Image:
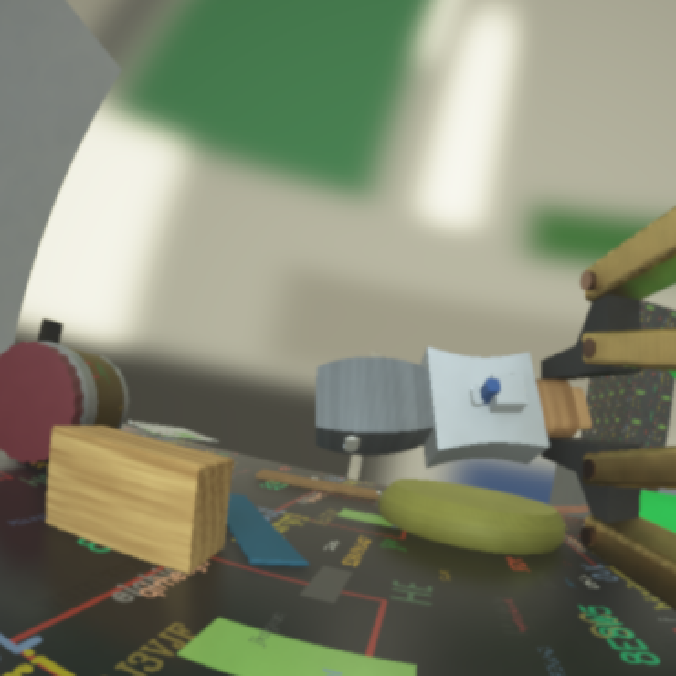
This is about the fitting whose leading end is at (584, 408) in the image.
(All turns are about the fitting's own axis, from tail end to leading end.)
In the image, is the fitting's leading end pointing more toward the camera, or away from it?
Away
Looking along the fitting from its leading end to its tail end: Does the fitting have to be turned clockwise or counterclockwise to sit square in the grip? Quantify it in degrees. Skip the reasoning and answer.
Counterclockwise, 25°
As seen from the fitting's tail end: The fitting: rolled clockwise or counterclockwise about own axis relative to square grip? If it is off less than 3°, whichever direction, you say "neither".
Counterclockwise
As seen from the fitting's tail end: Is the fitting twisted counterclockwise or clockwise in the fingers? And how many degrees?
Counterclockwise, 25°
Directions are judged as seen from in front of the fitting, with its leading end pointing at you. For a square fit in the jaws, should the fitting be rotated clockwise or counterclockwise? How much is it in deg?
Counterclockwise, 25°
